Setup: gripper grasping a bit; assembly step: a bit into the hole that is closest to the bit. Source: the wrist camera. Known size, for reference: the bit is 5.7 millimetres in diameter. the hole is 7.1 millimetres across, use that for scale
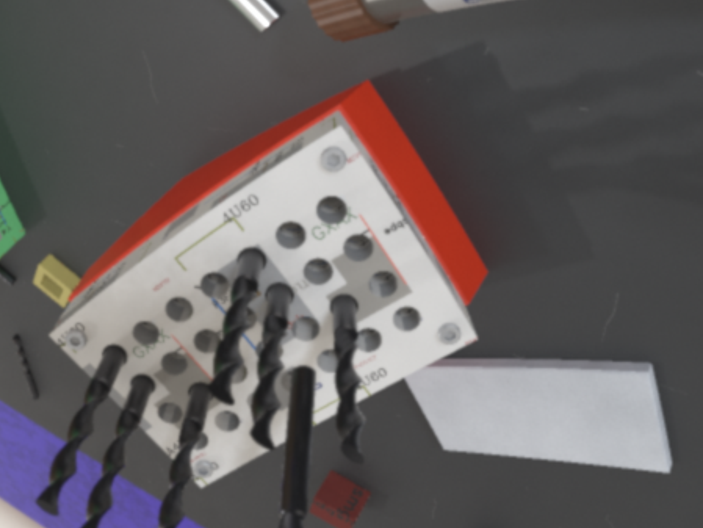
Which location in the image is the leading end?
(304, 370)
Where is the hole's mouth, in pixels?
(305, 328)
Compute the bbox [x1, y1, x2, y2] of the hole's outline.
[291, 316, 320, 341]
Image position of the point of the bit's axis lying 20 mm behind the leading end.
(297, 449)
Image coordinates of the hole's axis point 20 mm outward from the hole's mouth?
(304, 369)
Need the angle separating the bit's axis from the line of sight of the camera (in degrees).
56 deg
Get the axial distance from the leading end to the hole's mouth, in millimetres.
20.7 mm
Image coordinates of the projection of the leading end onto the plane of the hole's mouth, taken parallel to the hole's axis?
(305, 328)
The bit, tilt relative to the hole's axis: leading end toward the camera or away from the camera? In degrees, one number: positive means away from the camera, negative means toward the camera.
-25
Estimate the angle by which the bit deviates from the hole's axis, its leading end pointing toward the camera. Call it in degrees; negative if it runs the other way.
25
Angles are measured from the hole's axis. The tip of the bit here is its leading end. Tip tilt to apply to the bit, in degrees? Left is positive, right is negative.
+2°
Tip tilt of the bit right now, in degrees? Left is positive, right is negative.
-2°
